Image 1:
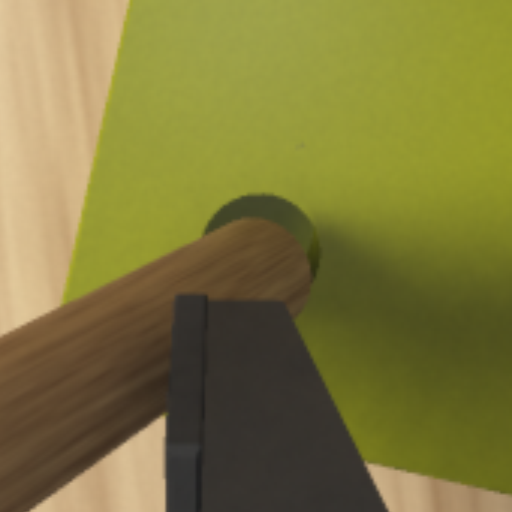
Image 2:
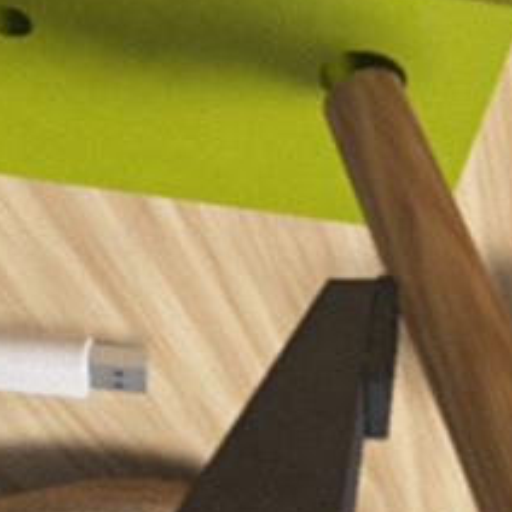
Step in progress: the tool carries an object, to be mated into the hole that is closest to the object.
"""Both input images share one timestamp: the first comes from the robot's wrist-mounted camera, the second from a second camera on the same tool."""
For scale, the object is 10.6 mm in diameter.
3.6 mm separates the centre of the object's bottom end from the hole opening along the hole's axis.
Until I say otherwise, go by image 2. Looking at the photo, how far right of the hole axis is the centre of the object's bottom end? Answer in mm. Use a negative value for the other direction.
-0.1
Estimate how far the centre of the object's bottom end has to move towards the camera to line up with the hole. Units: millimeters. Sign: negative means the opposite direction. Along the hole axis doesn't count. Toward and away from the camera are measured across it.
-1.2
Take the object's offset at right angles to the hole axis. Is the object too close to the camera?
Yes.
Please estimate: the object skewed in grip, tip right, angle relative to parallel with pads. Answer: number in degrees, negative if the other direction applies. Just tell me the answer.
-21
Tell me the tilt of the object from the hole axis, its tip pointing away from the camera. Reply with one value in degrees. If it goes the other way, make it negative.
5
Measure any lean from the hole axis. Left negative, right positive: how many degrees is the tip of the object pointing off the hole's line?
-21°
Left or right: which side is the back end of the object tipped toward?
Right
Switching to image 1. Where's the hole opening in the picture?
[259, 253]
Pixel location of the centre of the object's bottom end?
[259, 273]
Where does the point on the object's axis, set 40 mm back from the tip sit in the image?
[50, 398]
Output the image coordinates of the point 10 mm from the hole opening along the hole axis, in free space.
[260, 272]
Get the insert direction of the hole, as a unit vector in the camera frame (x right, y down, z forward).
[0.00, -0.06, 1.00]
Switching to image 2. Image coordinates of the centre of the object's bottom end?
[361, 95]
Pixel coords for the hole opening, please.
[363, 79]
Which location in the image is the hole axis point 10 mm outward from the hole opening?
[357, 140]
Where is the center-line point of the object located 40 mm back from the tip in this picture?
[472, 358]
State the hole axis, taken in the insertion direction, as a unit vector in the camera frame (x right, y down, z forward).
[0.01, -0.76, 0.65]
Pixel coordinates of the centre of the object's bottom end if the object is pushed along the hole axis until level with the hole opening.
[363, 73]
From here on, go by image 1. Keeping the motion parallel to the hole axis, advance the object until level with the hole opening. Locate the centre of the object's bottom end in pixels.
[259, 266]
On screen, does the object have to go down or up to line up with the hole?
Up
